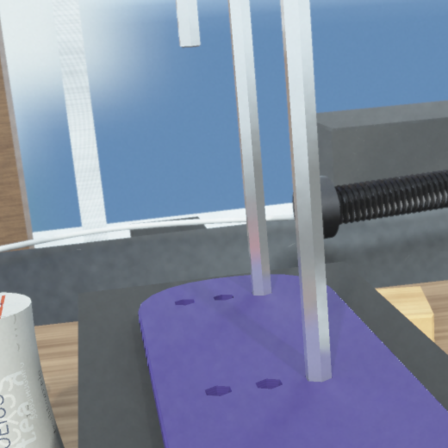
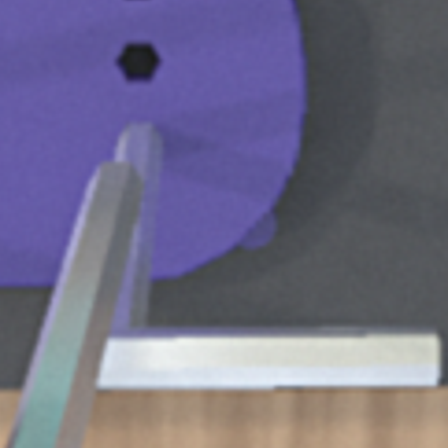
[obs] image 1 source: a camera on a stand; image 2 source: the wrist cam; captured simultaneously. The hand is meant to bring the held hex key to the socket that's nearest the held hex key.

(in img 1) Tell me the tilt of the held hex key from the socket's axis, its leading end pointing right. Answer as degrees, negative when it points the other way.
-1
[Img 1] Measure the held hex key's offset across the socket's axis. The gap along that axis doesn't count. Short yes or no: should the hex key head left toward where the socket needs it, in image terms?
No
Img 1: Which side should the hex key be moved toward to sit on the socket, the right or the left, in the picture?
right
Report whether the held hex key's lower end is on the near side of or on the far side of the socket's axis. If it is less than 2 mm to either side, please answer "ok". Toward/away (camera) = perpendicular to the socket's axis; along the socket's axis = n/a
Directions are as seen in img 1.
ok
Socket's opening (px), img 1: (223, 297)
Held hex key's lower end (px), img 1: (190, 46)
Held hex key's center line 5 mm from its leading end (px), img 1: (187, 20)
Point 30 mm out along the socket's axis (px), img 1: (210, 159)
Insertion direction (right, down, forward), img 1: [0.07, 0.95, 0.30]
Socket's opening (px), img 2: (139, 62)
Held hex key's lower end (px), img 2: (117, 183)
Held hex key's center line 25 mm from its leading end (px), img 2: (90, 279)
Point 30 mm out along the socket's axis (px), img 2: (128, 137)
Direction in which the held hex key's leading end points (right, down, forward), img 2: [0.04, -0.22, 0.98]
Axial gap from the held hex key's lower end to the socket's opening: 52.9 mm
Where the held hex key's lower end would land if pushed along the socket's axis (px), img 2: (138, 42)
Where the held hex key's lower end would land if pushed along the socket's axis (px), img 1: (214, 298)
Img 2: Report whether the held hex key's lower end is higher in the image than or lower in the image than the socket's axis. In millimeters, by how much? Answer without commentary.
Higher, 2.1 mm
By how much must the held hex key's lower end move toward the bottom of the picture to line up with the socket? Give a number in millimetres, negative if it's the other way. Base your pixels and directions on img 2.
2.1
